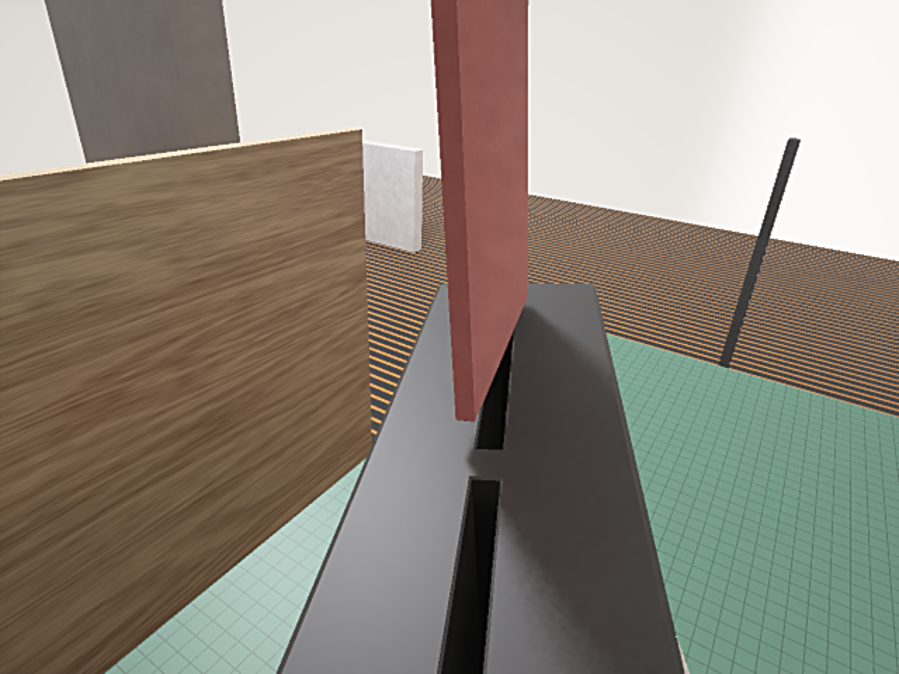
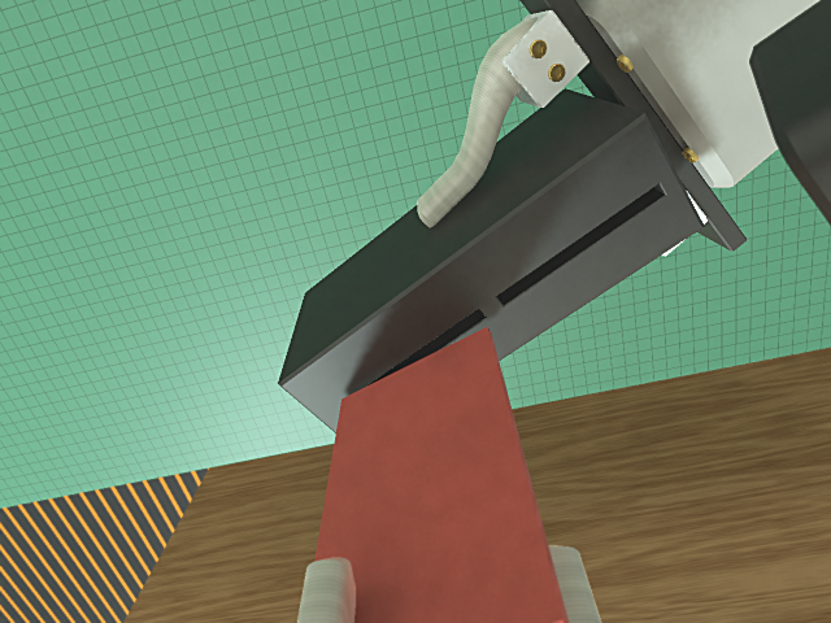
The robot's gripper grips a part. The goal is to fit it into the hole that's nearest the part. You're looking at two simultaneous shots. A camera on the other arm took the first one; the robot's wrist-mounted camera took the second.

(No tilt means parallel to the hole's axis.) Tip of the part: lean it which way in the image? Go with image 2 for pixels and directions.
Left
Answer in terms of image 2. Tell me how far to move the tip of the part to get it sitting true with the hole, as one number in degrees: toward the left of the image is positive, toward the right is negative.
2°
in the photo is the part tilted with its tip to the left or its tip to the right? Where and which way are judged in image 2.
right
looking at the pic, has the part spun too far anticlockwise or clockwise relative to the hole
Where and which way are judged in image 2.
clockwise
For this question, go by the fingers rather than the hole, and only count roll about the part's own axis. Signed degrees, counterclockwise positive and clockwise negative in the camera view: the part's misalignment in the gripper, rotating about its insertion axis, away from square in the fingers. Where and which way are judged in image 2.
27°
